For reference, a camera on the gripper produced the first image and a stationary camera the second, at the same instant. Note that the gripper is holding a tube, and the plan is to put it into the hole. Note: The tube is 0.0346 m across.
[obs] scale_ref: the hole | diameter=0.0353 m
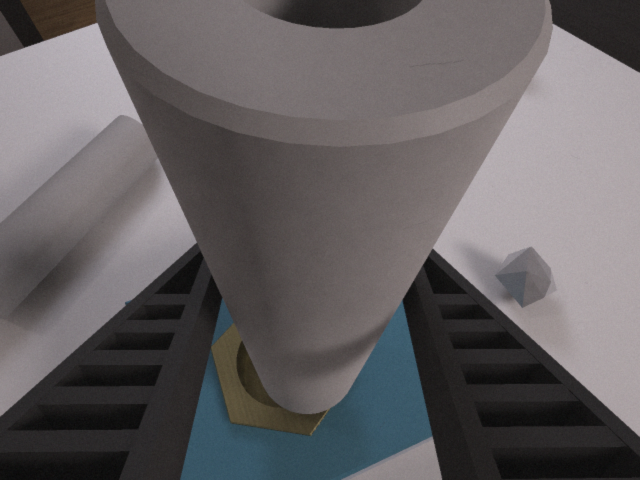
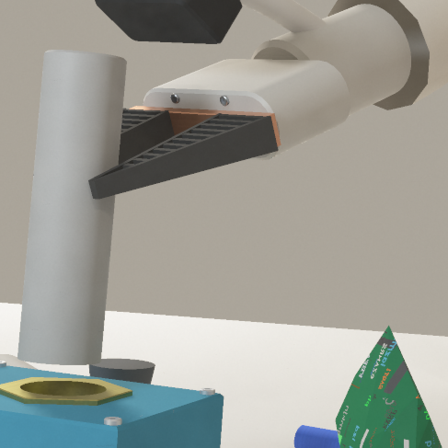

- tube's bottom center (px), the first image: [307, 360]
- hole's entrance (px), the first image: [283, 357]
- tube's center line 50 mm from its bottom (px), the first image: [310, 314]
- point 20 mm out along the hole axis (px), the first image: [279, 341]
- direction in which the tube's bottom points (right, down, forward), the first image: [-0.04, 0.49, 0.87]
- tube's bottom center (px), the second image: [59, 359]
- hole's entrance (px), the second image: [63, 388]
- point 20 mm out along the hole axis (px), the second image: [66, 340]
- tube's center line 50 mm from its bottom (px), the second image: [69, 242]
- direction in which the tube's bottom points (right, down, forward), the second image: [-0.08, 1.00, -0.03]
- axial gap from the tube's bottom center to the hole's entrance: 10.2 mm
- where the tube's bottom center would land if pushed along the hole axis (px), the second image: [57, 383]
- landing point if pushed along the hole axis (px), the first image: [308, 368]
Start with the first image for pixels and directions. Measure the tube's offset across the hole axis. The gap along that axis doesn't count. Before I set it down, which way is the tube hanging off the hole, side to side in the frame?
Right
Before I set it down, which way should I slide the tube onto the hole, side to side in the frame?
Left
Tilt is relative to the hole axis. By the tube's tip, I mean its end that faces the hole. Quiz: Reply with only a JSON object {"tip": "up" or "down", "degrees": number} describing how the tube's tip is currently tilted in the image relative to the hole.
{"tip": "up", "degrees": 2.0}
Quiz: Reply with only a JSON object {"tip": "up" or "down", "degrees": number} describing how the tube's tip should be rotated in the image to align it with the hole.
{"tip": "down", "degrees": 2.0}
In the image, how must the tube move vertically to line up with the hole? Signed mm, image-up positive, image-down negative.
+3.8 mm
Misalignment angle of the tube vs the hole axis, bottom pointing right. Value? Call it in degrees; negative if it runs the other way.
-1.2
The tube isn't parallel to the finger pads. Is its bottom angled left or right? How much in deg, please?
left, 1.2°
